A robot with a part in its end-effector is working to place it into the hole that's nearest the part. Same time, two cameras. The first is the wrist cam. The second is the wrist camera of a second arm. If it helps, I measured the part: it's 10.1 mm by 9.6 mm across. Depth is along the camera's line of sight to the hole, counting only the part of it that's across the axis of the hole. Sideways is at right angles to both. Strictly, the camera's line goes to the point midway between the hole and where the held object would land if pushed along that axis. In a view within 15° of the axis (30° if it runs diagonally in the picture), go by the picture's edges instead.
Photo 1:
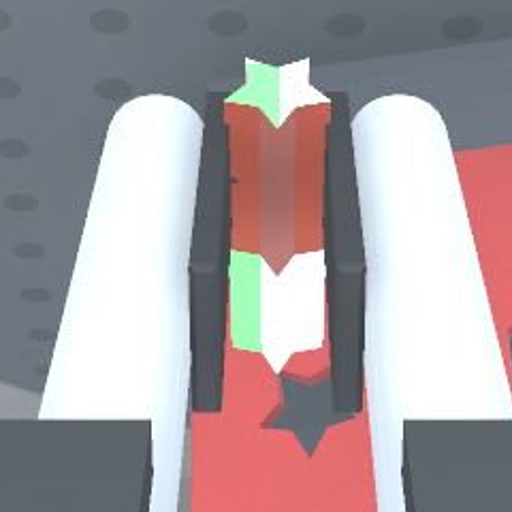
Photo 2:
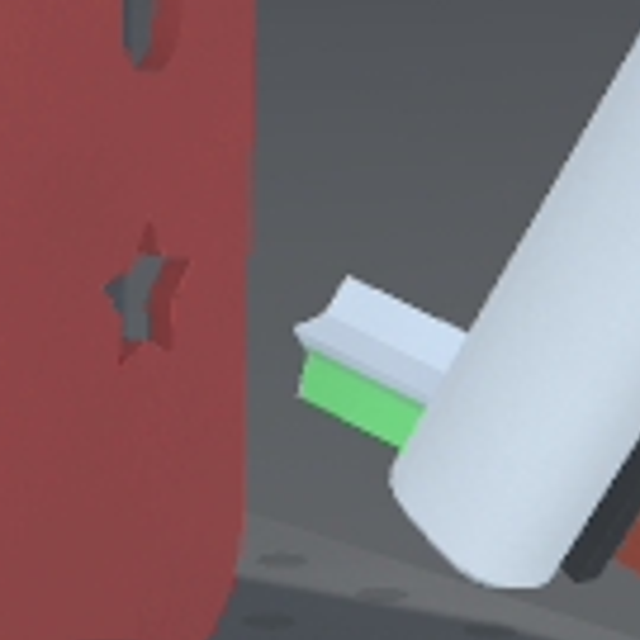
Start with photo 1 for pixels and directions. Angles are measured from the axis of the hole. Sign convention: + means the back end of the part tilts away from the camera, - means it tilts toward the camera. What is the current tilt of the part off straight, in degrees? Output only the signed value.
+5
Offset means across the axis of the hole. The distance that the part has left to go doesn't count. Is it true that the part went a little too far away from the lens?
Yes
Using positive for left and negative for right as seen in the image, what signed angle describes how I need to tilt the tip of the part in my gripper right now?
-16°
